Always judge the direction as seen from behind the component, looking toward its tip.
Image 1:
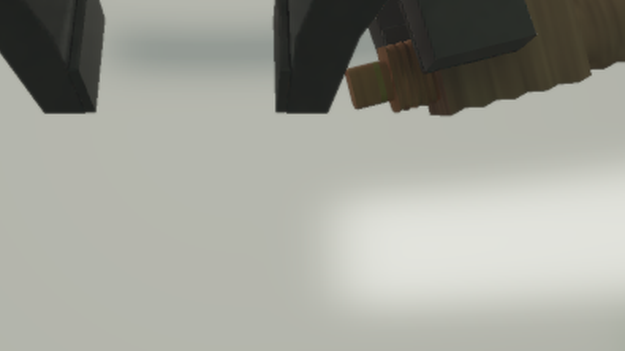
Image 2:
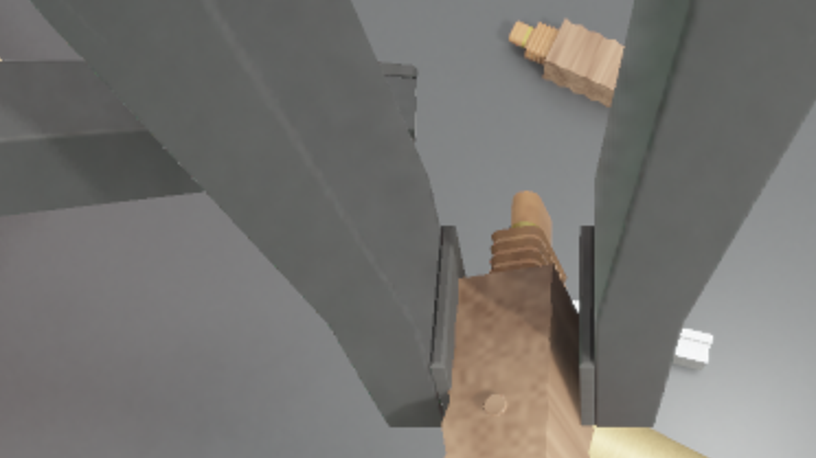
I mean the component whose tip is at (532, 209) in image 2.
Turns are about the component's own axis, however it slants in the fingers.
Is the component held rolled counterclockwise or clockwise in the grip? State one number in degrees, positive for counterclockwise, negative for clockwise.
15.0

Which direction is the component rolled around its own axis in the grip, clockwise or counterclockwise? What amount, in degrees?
15.0° counterclockwise
